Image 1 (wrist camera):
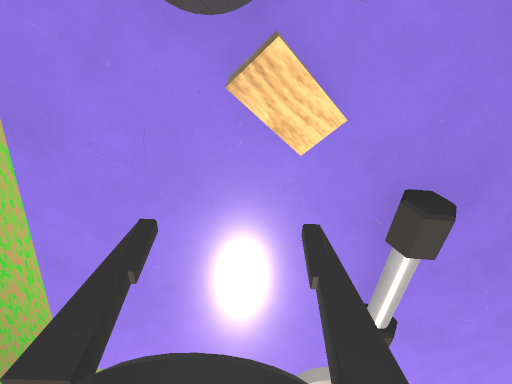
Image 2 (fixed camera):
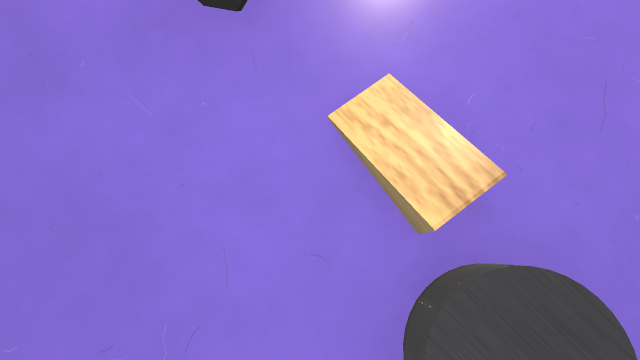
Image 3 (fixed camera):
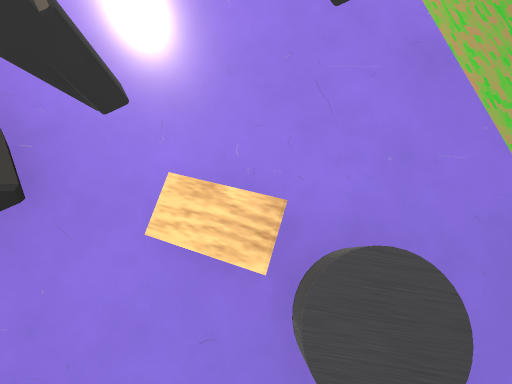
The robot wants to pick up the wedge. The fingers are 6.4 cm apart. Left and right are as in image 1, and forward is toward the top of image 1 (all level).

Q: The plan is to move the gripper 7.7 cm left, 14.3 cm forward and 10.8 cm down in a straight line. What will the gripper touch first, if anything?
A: The can
